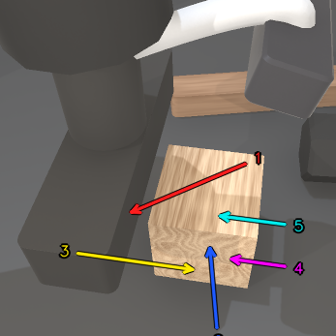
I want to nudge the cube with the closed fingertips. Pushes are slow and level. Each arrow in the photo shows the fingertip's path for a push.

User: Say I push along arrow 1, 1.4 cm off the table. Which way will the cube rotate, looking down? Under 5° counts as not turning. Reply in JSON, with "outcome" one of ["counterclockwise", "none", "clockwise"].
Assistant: {"outcome": "counterclockwise"}
